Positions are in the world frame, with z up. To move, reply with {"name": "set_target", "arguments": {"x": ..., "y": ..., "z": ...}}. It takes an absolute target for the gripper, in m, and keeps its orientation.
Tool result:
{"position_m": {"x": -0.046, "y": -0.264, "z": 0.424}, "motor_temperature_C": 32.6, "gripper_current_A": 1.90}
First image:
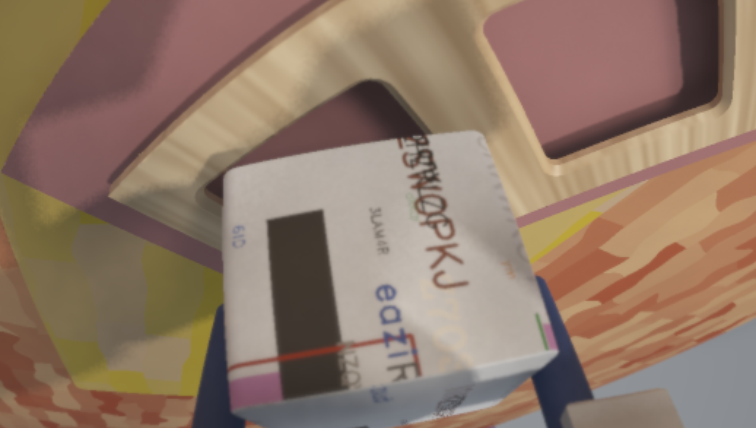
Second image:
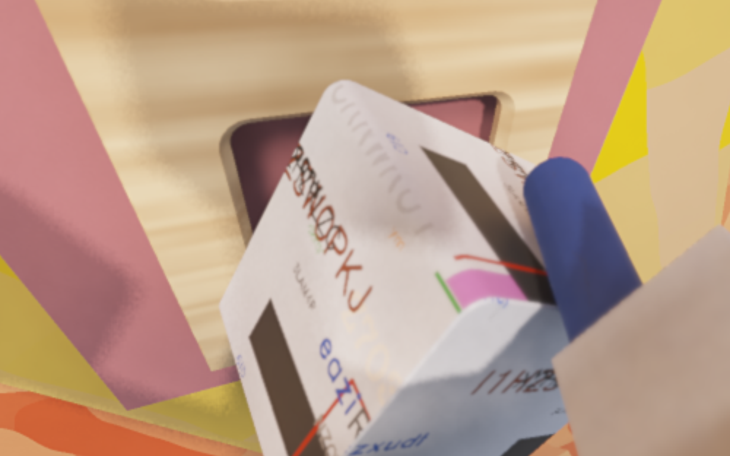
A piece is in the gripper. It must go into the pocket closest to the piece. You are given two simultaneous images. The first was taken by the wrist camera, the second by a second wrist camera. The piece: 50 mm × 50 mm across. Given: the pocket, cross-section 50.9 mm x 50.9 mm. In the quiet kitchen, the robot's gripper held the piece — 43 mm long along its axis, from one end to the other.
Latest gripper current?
1.90 A
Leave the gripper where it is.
{"name": "set_target", "arguments": {"x": -0.046, "y": -0.264, "z": 0.424}}
